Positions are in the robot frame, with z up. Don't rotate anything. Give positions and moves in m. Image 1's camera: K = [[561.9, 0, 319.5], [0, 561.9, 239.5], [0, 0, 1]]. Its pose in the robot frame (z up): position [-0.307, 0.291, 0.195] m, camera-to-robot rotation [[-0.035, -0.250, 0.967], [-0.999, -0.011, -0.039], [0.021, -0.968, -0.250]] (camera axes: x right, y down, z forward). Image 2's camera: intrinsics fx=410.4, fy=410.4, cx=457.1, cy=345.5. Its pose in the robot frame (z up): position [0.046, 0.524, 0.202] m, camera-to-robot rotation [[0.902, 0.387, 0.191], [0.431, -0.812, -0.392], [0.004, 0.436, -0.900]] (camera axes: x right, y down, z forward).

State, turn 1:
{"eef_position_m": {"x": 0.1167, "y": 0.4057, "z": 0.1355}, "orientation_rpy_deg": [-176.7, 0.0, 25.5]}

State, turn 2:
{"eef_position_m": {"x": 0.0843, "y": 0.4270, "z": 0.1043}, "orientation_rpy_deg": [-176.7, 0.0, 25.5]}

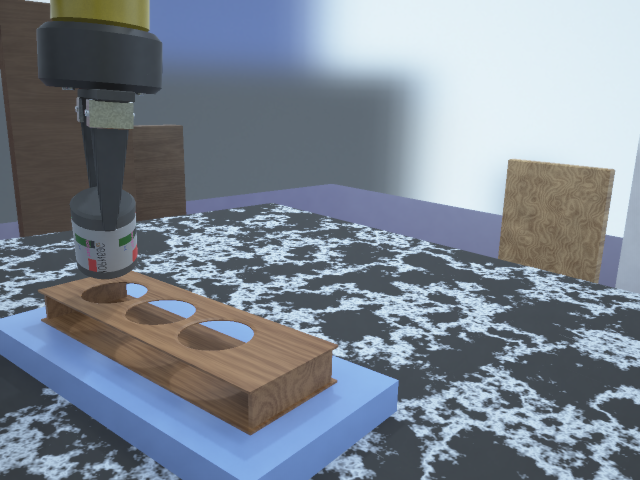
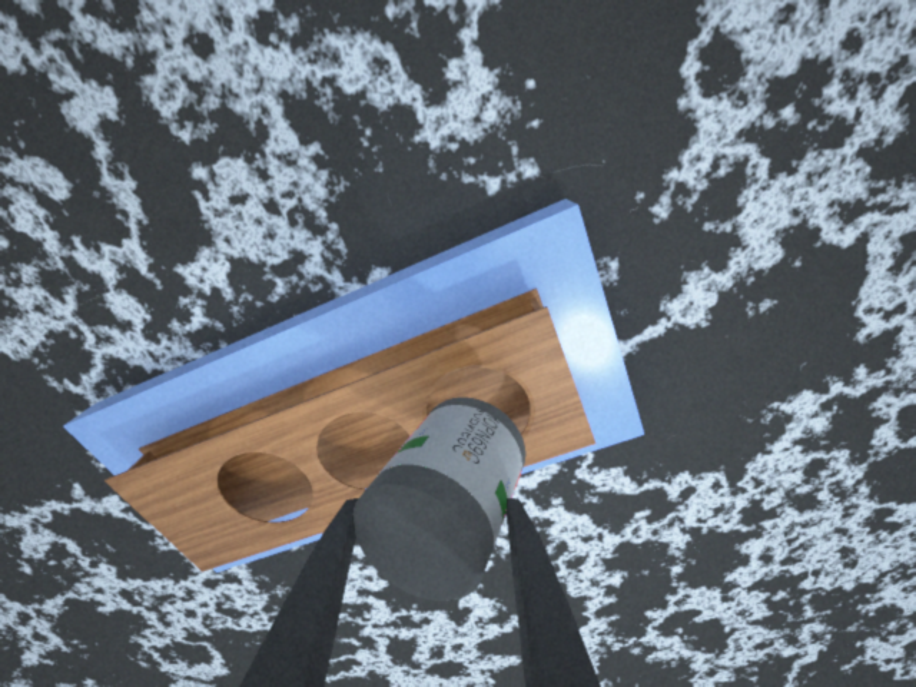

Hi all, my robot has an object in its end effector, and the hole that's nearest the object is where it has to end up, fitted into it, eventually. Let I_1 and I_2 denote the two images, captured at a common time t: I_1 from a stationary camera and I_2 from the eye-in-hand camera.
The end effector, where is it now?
{"x": 0.0843, "y": 0.4270, "z": 0.1043}

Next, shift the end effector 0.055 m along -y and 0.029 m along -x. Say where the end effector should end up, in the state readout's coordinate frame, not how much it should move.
{"x": 0.0553, "y": 0.3720, "z": 0.1043}

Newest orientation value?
[-176.7, 0.0, 25.5]

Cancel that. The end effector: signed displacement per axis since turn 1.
{"x": -0.0324, "y": 0.0213, "z": -0.0312}
